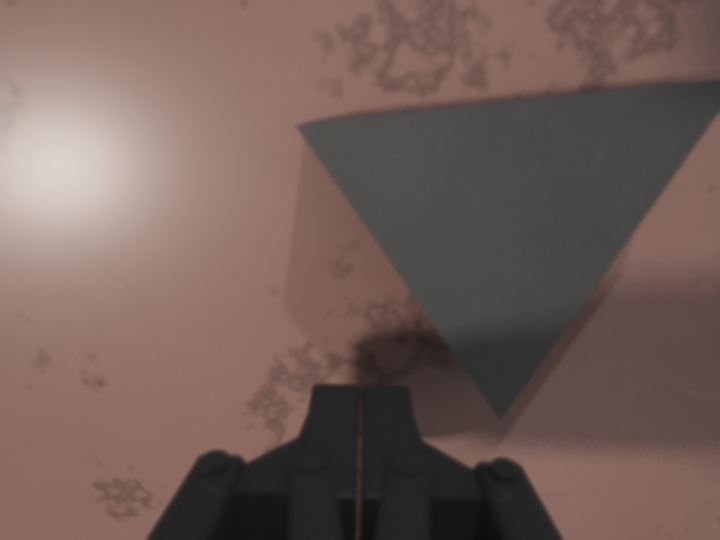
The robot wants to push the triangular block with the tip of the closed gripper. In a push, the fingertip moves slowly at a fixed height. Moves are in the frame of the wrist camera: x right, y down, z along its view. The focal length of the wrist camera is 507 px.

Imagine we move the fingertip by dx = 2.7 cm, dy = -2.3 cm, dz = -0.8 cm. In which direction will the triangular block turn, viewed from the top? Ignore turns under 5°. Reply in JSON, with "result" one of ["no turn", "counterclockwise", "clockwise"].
{"result": "counterclockwise"}

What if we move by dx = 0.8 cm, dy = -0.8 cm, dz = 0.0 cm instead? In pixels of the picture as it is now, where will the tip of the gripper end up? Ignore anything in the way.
(396, 392)

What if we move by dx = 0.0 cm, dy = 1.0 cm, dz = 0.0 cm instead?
(360, 477)
